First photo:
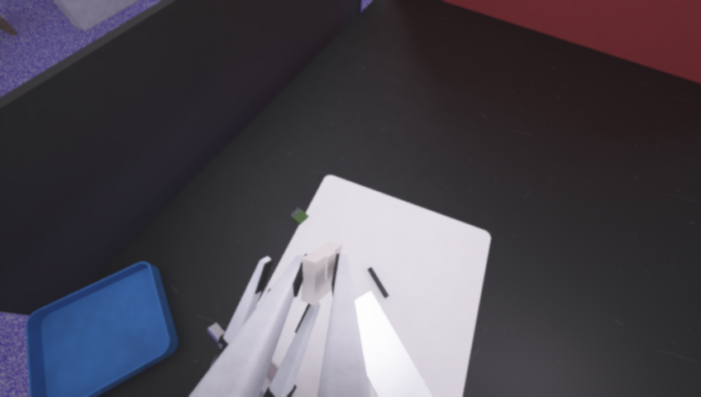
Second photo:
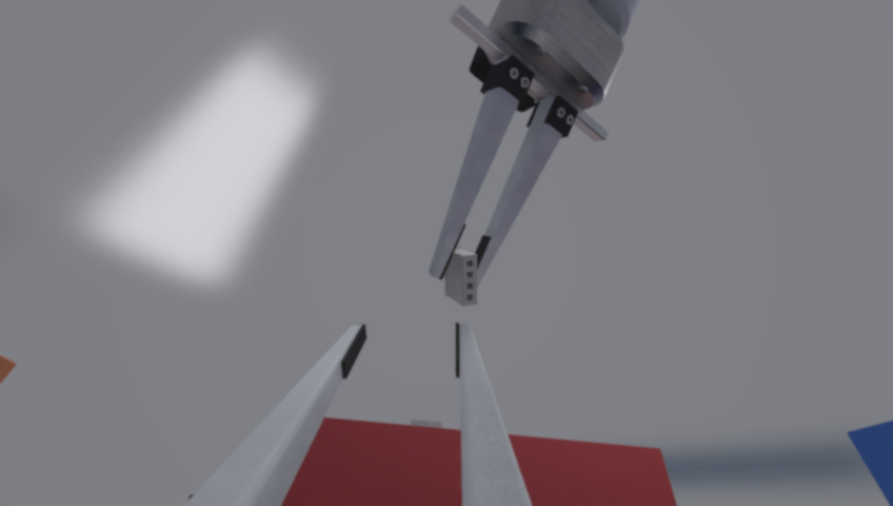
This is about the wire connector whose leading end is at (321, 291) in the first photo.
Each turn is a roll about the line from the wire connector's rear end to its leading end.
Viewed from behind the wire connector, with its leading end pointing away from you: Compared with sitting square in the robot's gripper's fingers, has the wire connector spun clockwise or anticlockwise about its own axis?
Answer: clockwise
